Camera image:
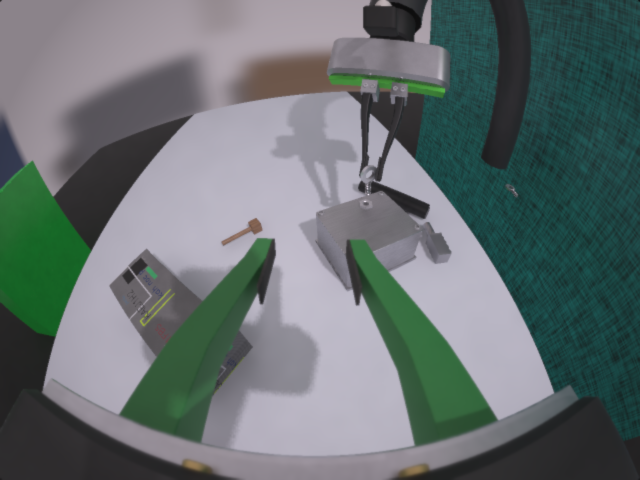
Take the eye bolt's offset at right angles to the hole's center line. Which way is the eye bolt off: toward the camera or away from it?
Away from the camera, 6.1 mm.

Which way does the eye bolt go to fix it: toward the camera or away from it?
Toward the camera, 6.1 mm.
